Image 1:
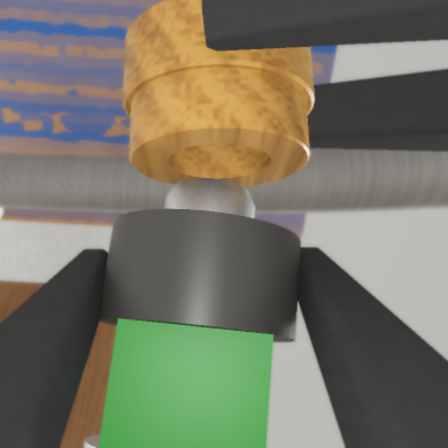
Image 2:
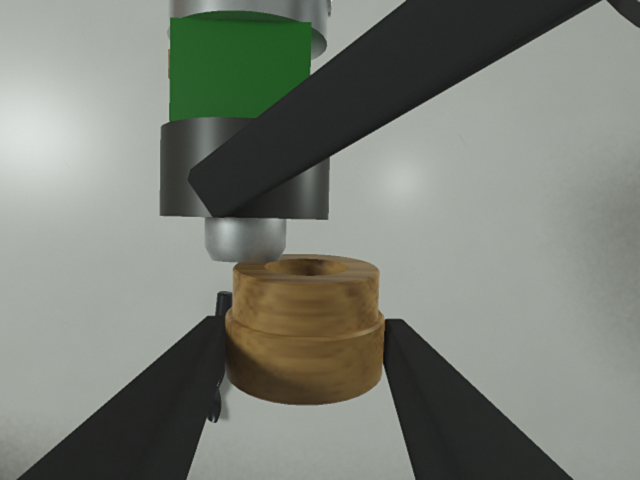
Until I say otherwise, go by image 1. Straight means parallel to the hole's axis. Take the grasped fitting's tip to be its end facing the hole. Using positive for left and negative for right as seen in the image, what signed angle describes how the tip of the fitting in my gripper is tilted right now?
-6°

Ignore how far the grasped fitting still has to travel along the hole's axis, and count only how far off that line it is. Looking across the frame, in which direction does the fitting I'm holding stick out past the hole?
To the left.

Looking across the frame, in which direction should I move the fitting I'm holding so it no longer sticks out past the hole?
To the right.

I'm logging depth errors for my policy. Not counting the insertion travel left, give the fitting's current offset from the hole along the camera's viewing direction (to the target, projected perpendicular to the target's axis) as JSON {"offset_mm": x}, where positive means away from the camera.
{"offset_mm": 14}
